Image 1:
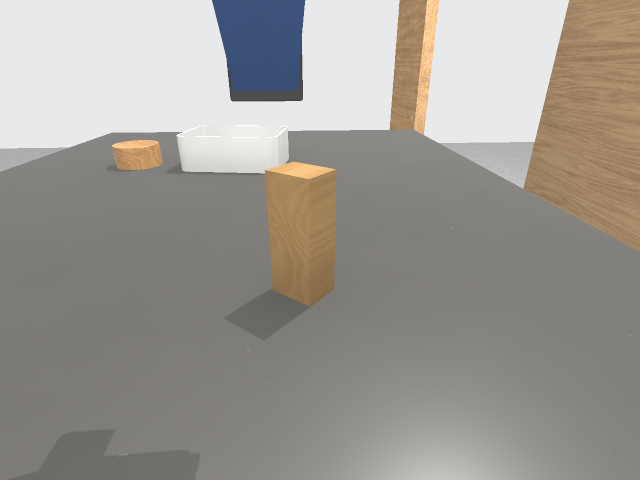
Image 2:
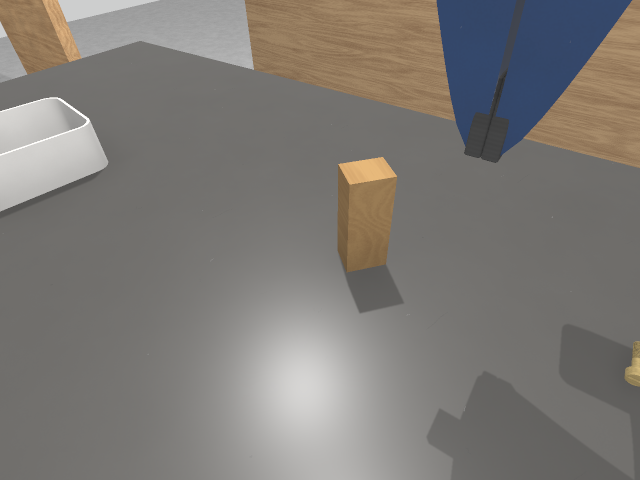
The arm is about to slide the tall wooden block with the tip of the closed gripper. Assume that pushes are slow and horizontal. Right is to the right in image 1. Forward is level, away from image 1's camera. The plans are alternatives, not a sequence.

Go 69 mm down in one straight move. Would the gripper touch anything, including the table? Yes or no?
No

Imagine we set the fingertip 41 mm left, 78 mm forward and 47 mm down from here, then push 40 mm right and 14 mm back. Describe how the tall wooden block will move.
It starts to tip over.

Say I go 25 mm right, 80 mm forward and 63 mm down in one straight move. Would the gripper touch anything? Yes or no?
Yes
